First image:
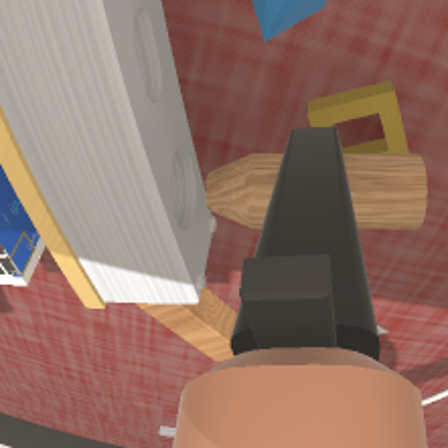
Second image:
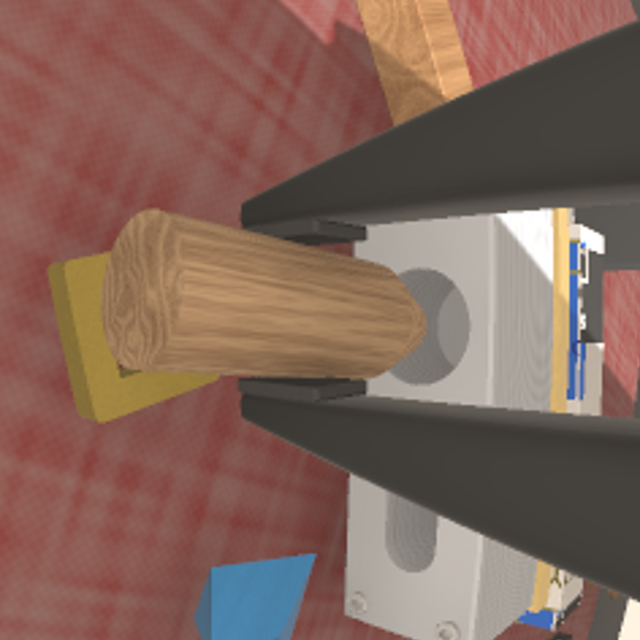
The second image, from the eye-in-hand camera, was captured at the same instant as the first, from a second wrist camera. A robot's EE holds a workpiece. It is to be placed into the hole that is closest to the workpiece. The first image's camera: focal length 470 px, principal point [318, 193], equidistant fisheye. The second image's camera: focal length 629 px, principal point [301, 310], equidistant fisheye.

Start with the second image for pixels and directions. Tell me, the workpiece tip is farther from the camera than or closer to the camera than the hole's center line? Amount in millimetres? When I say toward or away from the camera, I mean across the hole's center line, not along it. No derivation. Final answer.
closer, 1.7 mm
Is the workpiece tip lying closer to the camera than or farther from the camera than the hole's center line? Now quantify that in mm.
closer, 1.7 mm
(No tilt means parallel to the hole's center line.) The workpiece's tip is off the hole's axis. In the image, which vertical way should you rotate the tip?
Up
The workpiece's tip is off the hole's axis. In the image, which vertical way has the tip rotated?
Down
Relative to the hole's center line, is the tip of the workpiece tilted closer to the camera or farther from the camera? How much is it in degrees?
closer, 1°
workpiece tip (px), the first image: [208, 191]
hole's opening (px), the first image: [184, 188]
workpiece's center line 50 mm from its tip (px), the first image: [381, 191]
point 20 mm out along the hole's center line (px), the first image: [250, 185]
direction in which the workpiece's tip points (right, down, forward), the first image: [-1.00, 0.00, -0.05]
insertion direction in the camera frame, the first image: [-1.00, 0.04, 0.02]
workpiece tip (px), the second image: [404, 326]
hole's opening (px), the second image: [418, 326]
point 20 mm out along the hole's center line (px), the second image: [360, 325]
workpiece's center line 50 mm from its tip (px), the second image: [201, 297]
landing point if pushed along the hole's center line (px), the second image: [425, 326]
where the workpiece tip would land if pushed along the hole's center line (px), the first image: [182, 192]
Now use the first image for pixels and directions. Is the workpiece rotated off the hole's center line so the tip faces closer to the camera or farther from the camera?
closer
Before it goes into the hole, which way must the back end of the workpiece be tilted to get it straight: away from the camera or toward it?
The back end must be tilted 4° toward the camera.
